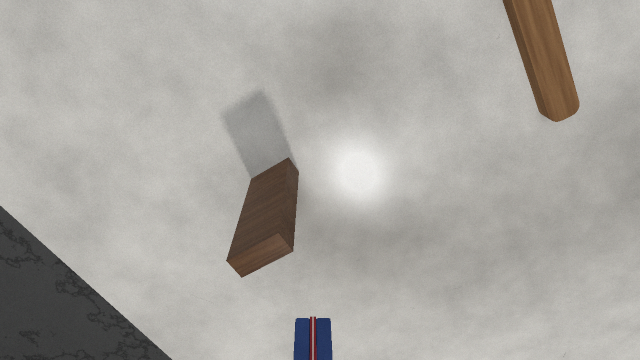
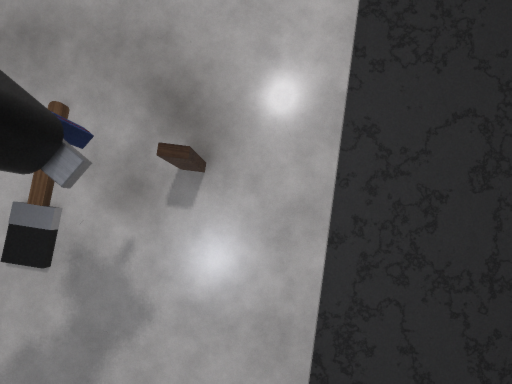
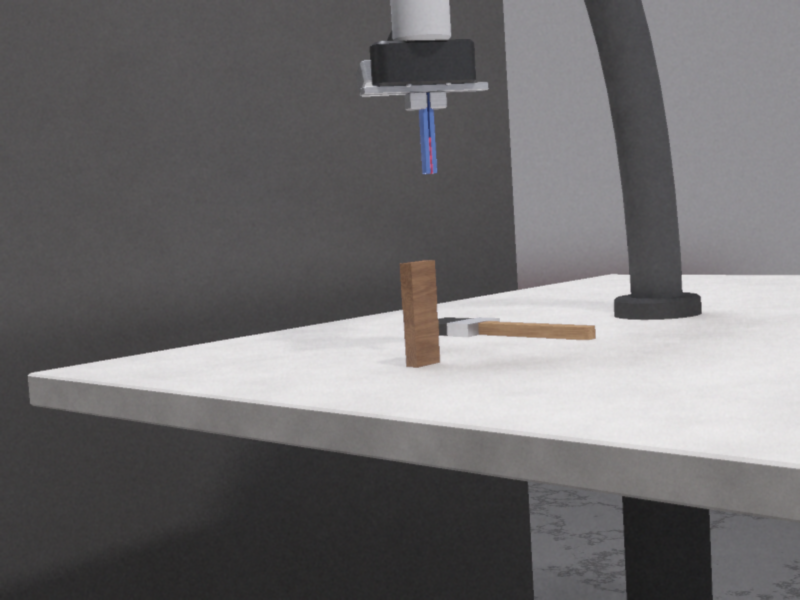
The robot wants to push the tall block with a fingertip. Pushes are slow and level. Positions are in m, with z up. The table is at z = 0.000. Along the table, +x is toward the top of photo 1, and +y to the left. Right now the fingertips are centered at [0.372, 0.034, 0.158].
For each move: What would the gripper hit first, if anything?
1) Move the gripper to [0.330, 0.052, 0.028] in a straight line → The tall block
